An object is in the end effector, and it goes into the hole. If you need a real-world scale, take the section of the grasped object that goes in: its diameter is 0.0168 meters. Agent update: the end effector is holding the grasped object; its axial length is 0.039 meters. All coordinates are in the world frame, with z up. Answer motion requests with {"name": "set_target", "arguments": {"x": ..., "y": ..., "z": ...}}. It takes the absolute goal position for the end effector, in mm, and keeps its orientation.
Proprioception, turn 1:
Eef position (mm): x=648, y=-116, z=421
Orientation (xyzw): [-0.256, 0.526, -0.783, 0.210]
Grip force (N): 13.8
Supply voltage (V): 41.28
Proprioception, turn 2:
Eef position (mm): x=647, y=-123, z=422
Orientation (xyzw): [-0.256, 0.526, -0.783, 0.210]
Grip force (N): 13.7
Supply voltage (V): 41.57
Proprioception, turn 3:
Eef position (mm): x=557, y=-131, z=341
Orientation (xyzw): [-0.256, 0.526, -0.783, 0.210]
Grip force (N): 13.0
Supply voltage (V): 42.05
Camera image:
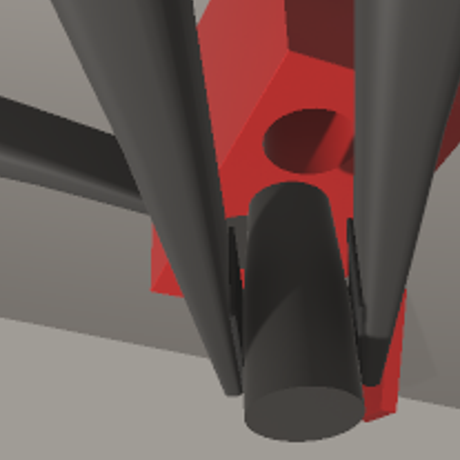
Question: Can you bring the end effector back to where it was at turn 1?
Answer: {"name": "set_target", "arguments": {"x": 648, "y": -116, "z": 421}}
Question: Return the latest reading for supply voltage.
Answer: 42.05 V
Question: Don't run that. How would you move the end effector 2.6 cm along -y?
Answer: {"name": "set_target", "arguments": {"x": 557, "y": -157, "z": 341}}
